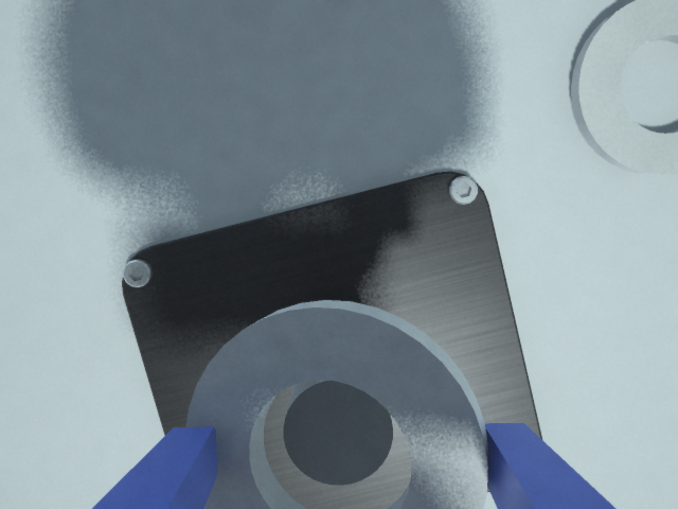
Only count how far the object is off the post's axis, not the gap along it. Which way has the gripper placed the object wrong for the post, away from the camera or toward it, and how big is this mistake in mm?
Toward the camera, 4 mm.

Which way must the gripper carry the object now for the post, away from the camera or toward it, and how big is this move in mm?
Away from the camera, 4 mm.

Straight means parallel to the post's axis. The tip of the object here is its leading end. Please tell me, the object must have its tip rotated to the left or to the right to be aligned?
To the left.

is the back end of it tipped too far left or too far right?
left
